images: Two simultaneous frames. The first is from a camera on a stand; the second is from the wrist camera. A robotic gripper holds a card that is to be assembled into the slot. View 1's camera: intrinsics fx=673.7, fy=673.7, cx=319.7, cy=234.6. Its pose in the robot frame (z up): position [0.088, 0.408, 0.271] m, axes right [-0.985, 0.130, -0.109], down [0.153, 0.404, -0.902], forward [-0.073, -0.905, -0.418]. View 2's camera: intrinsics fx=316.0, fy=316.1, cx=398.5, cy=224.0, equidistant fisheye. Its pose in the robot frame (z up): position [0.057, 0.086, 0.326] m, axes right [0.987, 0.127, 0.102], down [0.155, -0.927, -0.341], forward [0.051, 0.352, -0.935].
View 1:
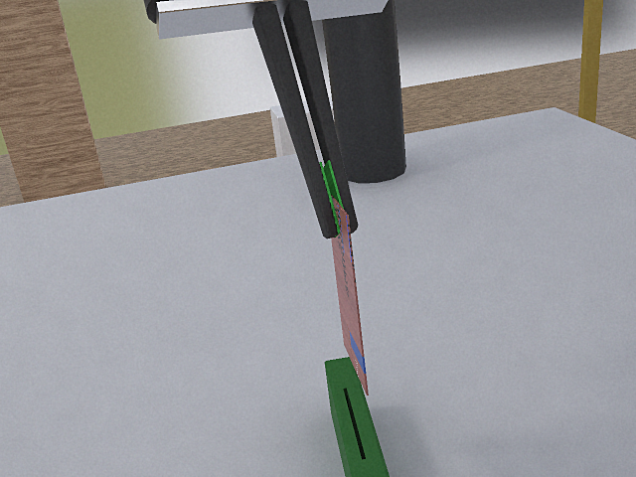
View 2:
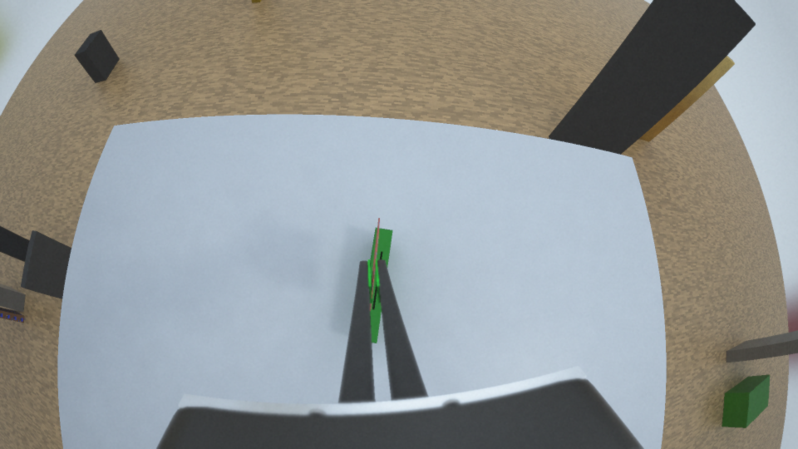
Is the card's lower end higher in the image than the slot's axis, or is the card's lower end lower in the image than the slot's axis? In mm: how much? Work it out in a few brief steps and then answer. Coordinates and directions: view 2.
Leading end at (374, 274), slot at (377, 280)
Gap along the axis ≈ 31.1 mm
Pushed straight in, it lands at (373, 281)
Its miss has a component of 1.0 px toward the bottom of the picture
Scale that way ≈ 1.07 px/mm
Offset = 1.0 / 1.07 = 0.9 mm
So: 0.9 mm lower
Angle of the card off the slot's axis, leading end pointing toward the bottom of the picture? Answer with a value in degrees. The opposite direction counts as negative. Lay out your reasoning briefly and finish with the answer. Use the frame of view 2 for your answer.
Leading end at (374, 274)
50 mm back along its center line: (374, 270)
If it were straight, that would be at (376, 260)
The difference has a component of 9.5 px toward the bottom of the picture
At about 1.47 px/mm, that's 9.5 / 1.47 = 6.5 mm
Its tail end leans asin(6.5 / 50) = 7° that way, so its leading end points toward the top of the picture
So: -7
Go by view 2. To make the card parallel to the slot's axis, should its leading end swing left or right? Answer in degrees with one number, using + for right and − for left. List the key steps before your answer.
Leading end at (374, 274)
50 mm back along its center line: (374, 270)
If it were straight, that would be at (376, 260)
The difference has a component of 1.8 px left
At about 1.51 px/mm, that's 1.8 / 1.51 = 1.2 mm
Its tail end leans asin(1.2 / 50) = 1° that way, so its leading end points right
So: -1
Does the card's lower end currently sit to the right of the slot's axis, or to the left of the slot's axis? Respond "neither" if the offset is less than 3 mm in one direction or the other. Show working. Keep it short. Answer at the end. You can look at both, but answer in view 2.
Leading end at (374, 274), slot at (377, 280)
Gap along the axis ≈ 31.1 mm
Pushed straight in, it lands at (373, 281)
Its miss has a component of 4.4 px left
Scale that way ≈ 1.09 px/mm
Offset = 4.4 / 1.09 = 4.0 mm
So: Left
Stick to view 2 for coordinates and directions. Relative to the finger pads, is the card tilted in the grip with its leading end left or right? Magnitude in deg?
0 degrees
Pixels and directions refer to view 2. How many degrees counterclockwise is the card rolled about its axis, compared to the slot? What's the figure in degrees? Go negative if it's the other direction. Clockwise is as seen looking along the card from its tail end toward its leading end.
3
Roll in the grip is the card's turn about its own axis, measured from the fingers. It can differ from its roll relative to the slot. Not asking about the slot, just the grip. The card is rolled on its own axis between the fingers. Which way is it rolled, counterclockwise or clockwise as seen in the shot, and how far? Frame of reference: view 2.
Clockwise, 10°
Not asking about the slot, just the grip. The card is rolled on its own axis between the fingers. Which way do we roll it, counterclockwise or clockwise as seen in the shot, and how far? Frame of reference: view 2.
Counterclockwise, 10°
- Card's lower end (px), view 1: (355, 368)
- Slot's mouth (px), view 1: (353, 421)
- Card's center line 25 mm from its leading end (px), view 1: (349, 322)
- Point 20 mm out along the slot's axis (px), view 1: (350, 389)
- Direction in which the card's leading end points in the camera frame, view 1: [0.12, 0.95, 0.30]
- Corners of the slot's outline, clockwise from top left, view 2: (380, 251), (382, 252), (374, 309), (372, 309)
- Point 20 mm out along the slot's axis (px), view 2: (378, 276)
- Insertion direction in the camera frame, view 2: [-0.10, 0.34, 0.93]
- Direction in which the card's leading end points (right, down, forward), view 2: [-0.08, 0.22, 0.97]
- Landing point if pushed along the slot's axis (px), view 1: (360, 417)
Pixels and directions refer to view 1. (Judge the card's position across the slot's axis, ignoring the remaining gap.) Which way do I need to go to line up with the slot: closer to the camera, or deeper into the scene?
Closer to the camera.
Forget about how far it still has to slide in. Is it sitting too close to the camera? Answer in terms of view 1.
No
